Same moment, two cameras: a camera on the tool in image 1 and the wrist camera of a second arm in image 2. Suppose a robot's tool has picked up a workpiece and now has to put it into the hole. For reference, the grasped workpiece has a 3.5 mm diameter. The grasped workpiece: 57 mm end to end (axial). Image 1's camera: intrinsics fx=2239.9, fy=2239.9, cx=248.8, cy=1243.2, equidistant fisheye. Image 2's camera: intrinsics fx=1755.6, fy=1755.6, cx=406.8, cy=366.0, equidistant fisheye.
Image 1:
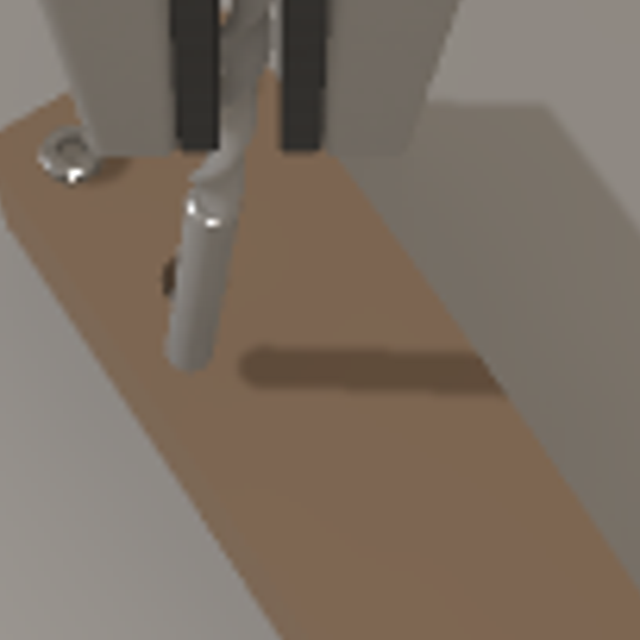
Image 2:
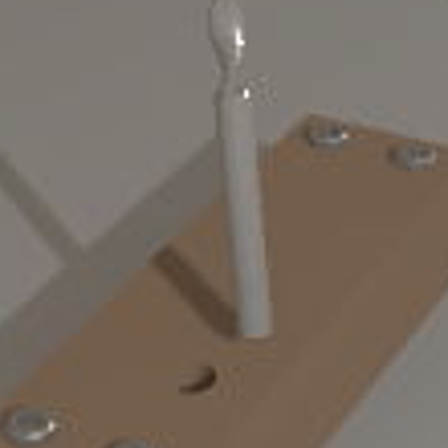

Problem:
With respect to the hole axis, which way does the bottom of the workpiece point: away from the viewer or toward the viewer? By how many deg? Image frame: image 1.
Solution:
1.5° away
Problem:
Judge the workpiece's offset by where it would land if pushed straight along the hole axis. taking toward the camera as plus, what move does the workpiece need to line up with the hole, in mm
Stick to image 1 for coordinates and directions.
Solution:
-7.2 mm
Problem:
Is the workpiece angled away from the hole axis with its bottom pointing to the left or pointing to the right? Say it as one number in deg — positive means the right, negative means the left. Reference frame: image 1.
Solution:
-7.5
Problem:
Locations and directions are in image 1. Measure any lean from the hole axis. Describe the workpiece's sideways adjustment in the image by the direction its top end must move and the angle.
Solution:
Left, 7.5°
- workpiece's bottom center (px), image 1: (189, 352)
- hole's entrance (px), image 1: (194, 279)
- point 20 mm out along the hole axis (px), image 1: (173, 159)
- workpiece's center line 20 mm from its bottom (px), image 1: (208, 237)
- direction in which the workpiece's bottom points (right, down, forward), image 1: [-0.09, 0.00, 1.00]
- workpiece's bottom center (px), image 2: (255, 333)
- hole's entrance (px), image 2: (191, 377)
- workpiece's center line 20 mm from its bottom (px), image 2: (237, 146)
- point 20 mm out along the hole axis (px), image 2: (181, 202)
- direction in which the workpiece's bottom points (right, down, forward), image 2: [0.05, 0.87, 0.49]
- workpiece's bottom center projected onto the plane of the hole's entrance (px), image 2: (255, 355)
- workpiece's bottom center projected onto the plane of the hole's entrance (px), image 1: (192, 366)
